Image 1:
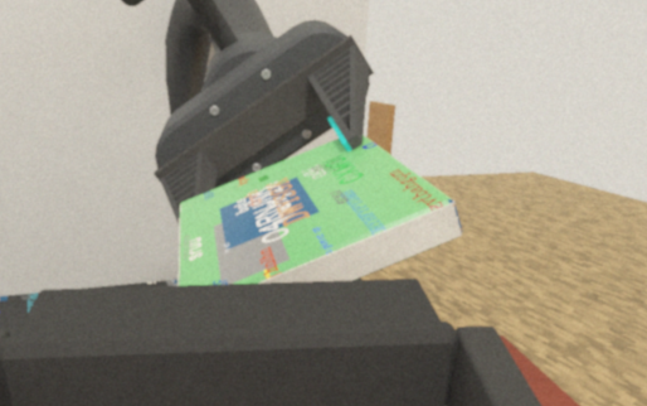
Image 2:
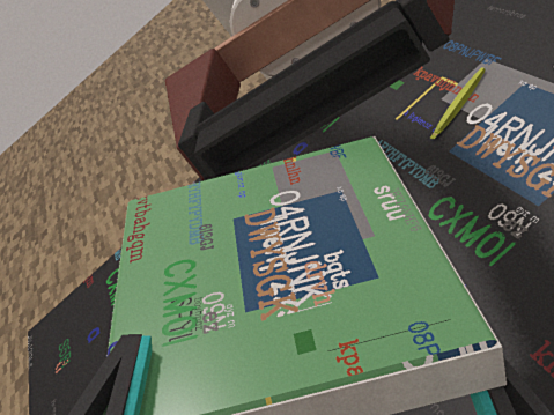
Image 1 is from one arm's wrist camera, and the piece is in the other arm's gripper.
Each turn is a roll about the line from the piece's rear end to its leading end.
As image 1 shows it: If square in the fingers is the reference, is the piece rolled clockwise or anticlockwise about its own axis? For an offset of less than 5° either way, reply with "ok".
Clockwise
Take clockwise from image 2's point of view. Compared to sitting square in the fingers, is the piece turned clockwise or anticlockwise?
Anticlockwise
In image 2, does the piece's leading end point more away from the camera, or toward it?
Away
